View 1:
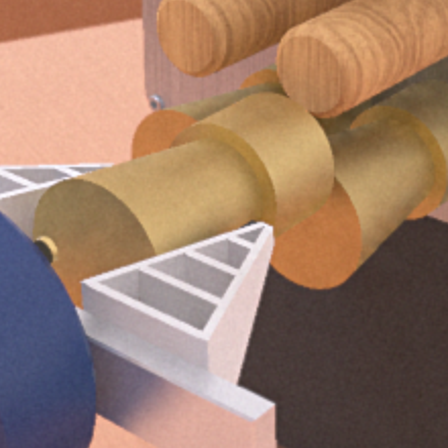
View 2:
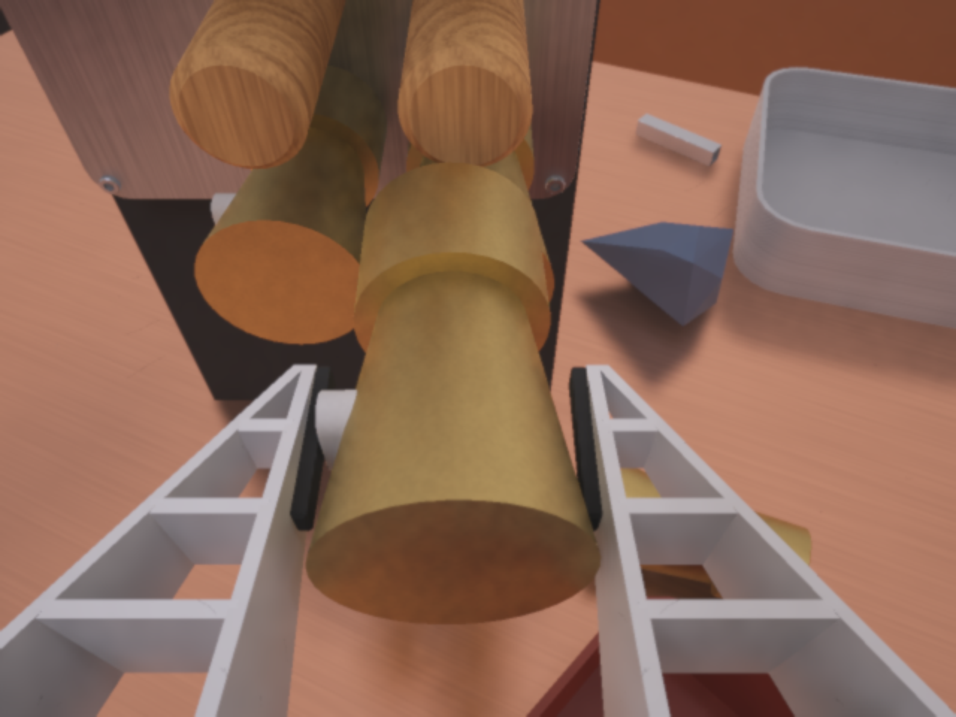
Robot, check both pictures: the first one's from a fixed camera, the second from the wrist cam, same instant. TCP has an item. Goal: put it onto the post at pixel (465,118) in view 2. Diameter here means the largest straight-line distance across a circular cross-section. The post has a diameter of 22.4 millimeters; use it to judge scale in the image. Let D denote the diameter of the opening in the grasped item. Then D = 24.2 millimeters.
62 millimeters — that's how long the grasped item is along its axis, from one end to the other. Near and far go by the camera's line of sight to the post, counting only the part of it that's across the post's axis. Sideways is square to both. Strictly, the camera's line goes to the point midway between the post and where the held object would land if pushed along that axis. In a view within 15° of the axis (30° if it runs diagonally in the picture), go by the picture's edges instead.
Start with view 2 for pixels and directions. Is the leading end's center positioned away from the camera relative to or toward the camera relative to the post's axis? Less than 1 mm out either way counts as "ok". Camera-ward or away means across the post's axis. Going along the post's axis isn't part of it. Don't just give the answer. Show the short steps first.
View 2: leading end at [451, 235], post at [465, 118]
View 1: leading end at [279, 155], post at [309, 74]
Let g be the gap along the axis, d the offset away from view 2's camera, and s the offset to the right in view 2
s ≈ -1.5 mm
In view 2 it looks 19.8 mm out along the axis: 0.52 g + 0.86 d + 0.01 s = 19.8
In view 1 it looks 13.6 mm across the axis (down is positive): 0.78 d + 0.63 s = 13.6
Solving: g = 7.3 mm, d = 18.6 mm
=> Away
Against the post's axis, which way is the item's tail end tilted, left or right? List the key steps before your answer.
Leading end at [451, 235]
50 mm back along its center line: [453, 482]
If it were straight, that would be at [441, 485]
The difference has a component of 12.4 px right
At about 7.63 px/mm, that's 12.4 / 7.63 = 1.6 mm
Its tail end leans asin(1.6 / 50) = 2° that way, so its leading end points left
=> Right
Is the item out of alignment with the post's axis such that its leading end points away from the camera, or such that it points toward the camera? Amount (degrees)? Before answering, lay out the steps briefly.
If it were straight, the item would be seen about 40° from end-on
It's seen about 39° from end-on
Its tail end leans 40 - 39 = 1° toward the camera, so its leading end points away from the camera
=> Away, 1°
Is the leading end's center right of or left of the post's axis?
Left
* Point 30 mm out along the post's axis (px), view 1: [225, 116]
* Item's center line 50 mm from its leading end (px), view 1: [136, 237]
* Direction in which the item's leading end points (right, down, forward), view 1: [0.64, -0.33, 0.70]
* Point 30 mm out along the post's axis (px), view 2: [461, 238]
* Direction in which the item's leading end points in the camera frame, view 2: [-0.03, -0.76, 0.65]
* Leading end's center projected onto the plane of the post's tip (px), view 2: [453, 209]
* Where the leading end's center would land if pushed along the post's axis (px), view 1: [298, 144]
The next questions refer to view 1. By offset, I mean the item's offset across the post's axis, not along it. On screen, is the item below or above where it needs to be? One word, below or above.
below
